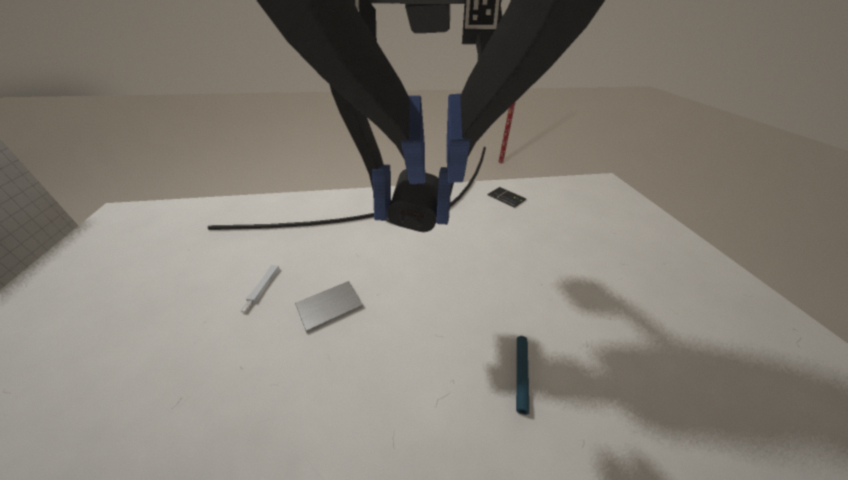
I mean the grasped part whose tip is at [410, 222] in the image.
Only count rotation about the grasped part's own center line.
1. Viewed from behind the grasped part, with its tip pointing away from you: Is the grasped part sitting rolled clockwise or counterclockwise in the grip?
counterclockwise
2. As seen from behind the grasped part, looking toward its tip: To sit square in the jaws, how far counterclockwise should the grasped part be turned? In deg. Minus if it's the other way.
-15
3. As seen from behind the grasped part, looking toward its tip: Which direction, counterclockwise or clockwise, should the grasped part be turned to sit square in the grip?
clockwise
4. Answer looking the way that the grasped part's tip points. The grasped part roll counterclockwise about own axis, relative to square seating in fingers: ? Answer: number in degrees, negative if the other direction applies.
15
